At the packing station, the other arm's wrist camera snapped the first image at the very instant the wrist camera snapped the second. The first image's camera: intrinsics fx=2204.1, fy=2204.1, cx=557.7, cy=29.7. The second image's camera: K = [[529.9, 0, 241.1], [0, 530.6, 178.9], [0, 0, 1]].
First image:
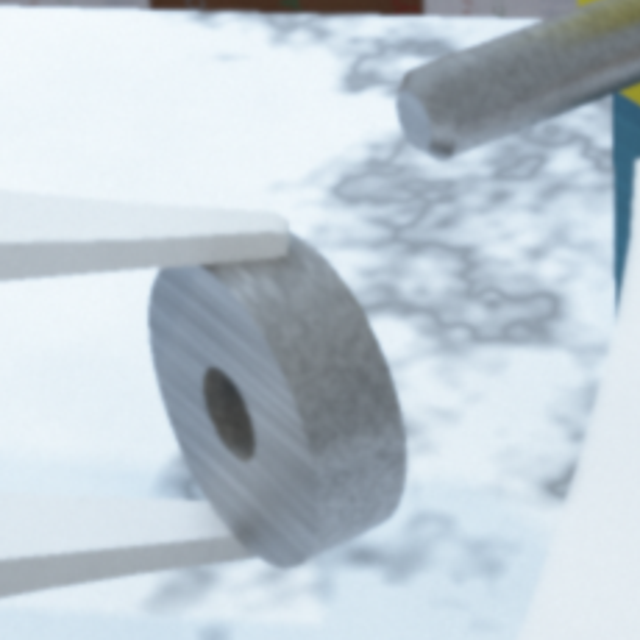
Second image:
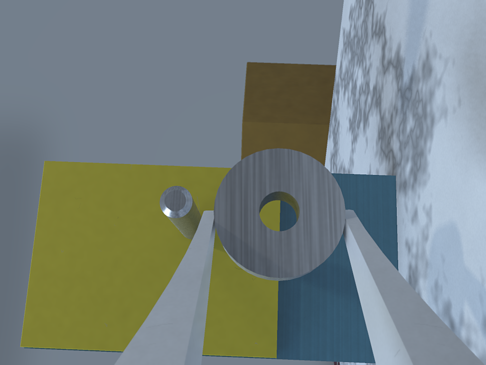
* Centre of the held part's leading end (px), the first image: (317, 375)
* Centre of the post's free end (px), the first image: (413, 120)
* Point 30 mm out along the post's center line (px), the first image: (179, 209)
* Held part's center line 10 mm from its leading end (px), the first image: (246, 406)
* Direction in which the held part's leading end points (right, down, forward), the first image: [0.79, -0.28, 0.55]
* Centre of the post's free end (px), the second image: (175, 200)
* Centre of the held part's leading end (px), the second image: (277, 218)
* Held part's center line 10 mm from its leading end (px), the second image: (279, 212)
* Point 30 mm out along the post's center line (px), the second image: (162, 180)
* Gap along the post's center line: 11.6 mm
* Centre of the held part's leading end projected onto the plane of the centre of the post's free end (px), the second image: (275, 224)
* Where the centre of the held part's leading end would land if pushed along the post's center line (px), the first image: (398, 339)
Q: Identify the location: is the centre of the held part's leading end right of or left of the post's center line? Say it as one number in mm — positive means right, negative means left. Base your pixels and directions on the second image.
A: +34.2
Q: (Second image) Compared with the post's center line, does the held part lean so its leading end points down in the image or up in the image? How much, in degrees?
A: Down, 1 degree
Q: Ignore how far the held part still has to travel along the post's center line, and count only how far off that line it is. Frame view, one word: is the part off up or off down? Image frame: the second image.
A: down
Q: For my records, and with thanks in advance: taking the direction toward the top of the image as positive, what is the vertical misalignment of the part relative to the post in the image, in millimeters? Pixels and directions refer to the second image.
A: -8.1 mm
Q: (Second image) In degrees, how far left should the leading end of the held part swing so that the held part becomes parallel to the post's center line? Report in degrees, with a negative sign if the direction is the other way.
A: +1
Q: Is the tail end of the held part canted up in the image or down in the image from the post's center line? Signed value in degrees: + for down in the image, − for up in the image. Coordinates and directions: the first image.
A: 0
